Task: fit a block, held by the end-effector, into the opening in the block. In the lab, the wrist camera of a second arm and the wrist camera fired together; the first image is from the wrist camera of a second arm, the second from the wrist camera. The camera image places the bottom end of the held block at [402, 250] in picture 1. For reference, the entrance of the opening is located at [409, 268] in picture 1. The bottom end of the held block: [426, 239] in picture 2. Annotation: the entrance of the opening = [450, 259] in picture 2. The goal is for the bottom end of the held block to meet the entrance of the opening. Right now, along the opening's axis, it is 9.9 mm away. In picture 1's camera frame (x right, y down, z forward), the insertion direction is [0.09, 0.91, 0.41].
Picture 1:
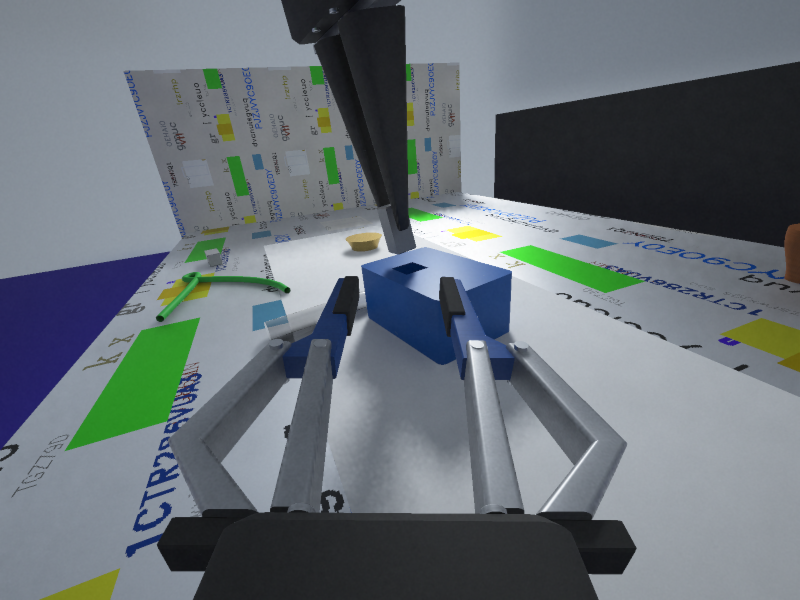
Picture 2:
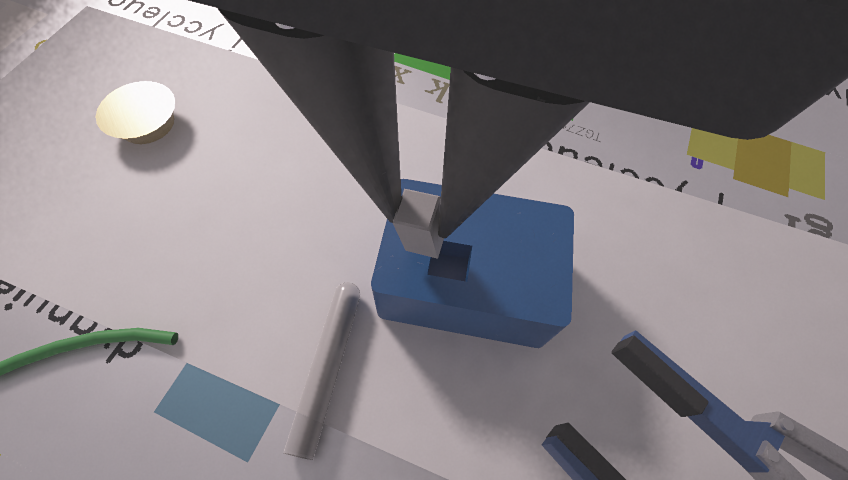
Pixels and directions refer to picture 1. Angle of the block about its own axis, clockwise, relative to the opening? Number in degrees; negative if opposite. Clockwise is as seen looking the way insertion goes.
7.0

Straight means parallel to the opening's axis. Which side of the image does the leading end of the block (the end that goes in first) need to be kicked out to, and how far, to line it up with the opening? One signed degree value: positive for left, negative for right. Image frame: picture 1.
9.5°

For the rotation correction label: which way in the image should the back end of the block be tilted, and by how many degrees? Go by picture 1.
Right, 9.5°

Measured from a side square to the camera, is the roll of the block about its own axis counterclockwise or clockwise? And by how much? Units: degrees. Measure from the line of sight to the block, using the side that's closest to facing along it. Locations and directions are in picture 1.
24.2° counterclockwise

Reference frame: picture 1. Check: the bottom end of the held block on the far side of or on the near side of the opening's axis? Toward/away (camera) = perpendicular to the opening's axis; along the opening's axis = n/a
far side

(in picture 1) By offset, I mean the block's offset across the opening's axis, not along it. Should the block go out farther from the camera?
No
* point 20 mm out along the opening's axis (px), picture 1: [407, 241]
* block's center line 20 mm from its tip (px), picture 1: [395, 224]
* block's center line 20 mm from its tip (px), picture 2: [421, 223]
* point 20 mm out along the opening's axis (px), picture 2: [453, 242]
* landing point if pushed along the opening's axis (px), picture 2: [426, 248]
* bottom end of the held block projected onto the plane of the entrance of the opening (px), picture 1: [403, 263]
